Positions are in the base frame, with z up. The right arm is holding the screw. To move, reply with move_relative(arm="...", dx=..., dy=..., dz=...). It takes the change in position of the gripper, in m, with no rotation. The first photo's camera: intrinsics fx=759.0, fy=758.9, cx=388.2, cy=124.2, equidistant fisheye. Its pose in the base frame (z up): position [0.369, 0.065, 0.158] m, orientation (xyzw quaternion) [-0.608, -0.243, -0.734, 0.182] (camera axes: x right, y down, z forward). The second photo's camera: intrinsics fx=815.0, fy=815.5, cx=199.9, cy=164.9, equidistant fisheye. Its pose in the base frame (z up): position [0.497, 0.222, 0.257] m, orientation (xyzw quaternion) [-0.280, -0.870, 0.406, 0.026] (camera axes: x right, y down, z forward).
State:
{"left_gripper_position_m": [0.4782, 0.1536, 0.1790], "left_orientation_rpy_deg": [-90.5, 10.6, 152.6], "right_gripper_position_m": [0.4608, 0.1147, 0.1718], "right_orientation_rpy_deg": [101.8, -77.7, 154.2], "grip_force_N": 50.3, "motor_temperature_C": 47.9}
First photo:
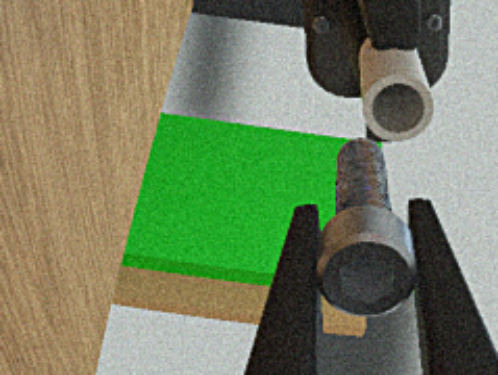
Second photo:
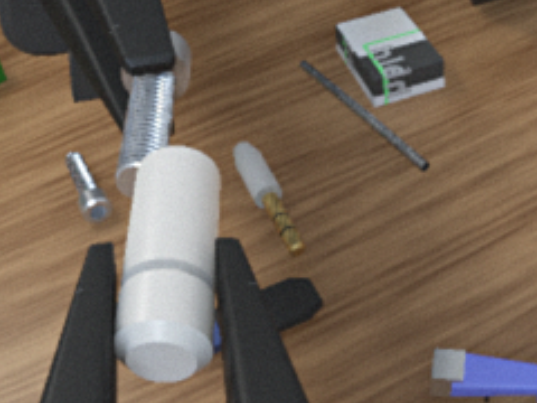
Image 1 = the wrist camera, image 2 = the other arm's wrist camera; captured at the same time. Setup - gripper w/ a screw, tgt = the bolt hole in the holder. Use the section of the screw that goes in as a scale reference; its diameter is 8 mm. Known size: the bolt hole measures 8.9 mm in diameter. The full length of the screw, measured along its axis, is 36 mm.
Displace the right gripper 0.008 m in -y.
move_relative(arm="right", dx=0.0000, dy=-0.0080, dz=0.0000)
